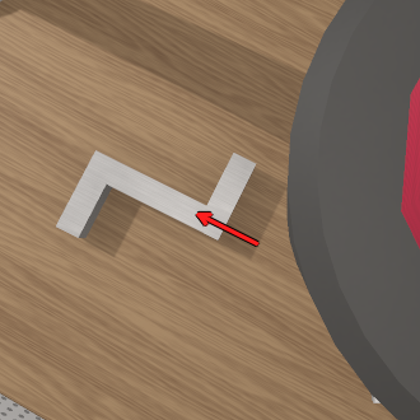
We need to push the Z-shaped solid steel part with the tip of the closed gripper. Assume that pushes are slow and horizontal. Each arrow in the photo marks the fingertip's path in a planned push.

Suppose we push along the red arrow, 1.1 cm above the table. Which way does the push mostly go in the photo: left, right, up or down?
left

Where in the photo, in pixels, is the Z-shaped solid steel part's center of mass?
(158, 196)

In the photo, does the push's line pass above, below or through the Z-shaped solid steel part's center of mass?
Through it

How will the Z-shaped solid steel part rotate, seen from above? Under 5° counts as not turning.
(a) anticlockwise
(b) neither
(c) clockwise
b
